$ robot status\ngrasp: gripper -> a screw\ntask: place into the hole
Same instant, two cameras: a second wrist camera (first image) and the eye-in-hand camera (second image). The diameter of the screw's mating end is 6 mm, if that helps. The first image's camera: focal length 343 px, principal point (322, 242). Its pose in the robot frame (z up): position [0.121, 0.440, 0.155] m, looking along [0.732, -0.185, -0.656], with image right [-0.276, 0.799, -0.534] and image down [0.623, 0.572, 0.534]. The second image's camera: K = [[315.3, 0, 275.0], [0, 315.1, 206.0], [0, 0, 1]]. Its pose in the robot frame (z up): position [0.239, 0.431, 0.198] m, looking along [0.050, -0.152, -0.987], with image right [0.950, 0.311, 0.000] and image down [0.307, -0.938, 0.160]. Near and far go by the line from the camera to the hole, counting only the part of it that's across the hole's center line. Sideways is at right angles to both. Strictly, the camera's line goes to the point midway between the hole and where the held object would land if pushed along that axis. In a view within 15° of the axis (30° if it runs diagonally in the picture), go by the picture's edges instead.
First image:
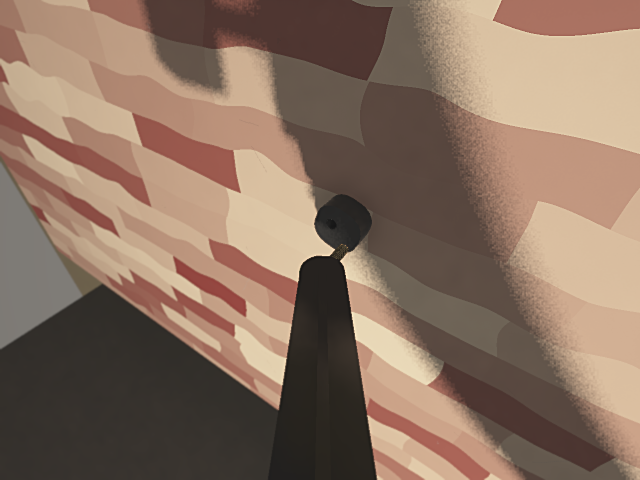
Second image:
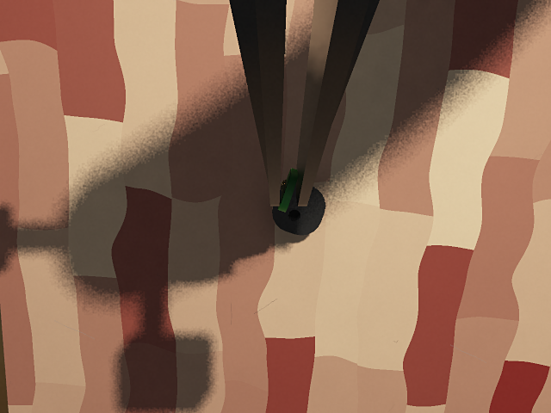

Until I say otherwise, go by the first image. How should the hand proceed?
Shift the screw 14.2 mm left and 15.1 mm to the far side. Then slide it straight in.
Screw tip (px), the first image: (343, 248)
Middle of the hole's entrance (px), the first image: (331, 224)
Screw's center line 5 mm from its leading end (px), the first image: (338, 254)
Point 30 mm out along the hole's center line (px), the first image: (302, 252)
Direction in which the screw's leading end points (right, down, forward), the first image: [0.53, -0.53, 0.66]
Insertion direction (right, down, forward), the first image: [0.53, -0.53, 0.66]
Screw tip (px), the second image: (286, 185)
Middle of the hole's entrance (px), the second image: (294, 215)
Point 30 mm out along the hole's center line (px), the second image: (297, 226)
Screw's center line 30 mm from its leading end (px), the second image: (288, 191)
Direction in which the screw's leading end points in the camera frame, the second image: [0.00, -0.16, 0.99]
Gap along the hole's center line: 21.0 mm
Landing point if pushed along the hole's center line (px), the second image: (285, 181)
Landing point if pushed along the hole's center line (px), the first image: (362, 227)
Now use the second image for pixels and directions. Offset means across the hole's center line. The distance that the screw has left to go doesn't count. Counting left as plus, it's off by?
5.6 mm
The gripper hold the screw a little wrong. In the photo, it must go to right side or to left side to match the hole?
Right side
